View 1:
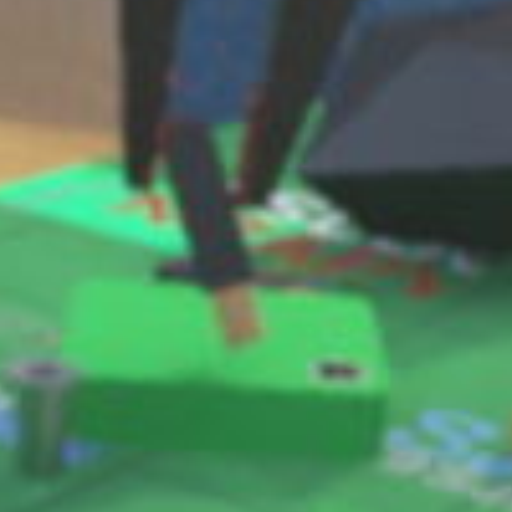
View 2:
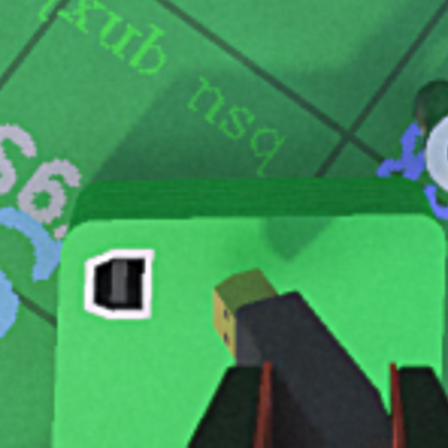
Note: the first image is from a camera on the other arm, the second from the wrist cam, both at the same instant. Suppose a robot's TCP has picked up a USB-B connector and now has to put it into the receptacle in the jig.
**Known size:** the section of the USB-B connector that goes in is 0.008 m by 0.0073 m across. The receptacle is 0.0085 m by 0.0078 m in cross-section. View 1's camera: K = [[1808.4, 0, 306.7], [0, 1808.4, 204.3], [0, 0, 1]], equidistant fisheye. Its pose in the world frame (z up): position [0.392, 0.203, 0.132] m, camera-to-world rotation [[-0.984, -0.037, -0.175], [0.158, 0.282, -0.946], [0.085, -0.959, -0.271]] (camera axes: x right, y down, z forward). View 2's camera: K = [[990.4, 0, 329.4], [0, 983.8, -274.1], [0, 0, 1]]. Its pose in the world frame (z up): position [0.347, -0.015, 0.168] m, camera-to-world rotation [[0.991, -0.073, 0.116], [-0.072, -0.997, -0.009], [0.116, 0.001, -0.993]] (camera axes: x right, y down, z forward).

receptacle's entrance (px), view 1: [339, 371]
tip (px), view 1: [245, 338]
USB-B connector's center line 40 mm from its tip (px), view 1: [184, 132]
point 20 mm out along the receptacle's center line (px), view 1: [349, 268]
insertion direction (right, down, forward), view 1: [-0.08, 0.96, 0.27]
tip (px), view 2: [235, 299]
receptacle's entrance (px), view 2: [118, 284]
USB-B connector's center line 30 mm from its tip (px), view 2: [323, 425]
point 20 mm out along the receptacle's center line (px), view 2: [104, 368]
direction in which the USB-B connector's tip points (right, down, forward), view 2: [-0.45, 0.00, 0.90]
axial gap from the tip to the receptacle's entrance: 5.5 mm
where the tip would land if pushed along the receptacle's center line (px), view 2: [234, 278]
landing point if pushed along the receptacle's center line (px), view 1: [242, 366]
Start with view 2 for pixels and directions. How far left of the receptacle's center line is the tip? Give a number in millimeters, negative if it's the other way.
-17.8
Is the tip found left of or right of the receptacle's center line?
right
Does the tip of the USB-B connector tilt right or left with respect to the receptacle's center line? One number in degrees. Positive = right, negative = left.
-20
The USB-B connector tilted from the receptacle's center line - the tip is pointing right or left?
left
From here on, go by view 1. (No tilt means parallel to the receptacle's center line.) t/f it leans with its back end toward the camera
true
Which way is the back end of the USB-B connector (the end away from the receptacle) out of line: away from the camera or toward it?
Toward it
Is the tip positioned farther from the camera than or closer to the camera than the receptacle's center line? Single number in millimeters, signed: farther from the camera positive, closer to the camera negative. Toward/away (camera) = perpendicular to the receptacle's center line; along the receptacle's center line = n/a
-1.6
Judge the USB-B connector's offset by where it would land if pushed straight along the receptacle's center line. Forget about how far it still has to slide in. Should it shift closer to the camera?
No
